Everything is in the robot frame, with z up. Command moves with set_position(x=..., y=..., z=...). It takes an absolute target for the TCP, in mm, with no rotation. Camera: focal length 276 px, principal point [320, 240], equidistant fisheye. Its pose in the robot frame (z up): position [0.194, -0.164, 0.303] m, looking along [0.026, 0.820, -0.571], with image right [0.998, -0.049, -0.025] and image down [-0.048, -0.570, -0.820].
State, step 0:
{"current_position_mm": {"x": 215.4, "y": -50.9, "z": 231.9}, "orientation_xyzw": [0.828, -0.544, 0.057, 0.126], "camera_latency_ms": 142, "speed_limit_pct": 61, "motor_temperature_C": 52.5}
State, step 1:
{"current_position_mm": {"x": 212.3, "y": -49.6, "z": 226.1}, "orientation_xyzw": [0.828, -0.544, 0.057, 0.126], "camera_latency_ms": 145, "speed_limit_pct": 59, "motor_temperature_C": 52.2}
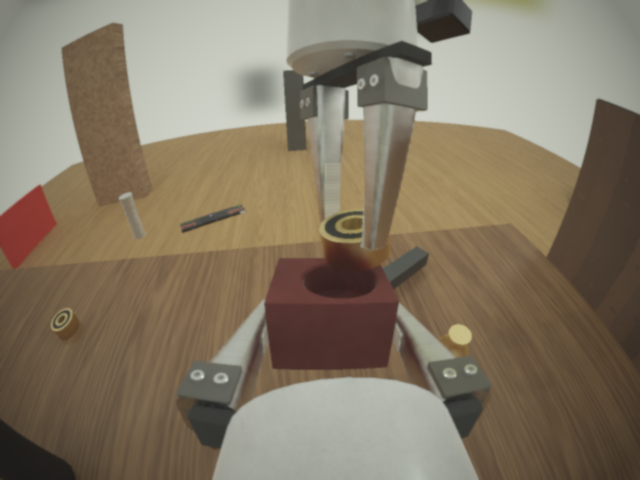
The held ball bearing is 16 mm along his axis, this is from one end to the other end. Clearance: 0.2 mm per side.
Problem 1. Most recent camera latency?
145 ms

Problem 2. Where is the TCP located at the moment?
{"x": 212.3, "y": -49.6, "z": 226.1}

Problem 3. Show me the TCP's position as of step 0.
{"x": 215.4, "y": -50.9, "z": 231.9}
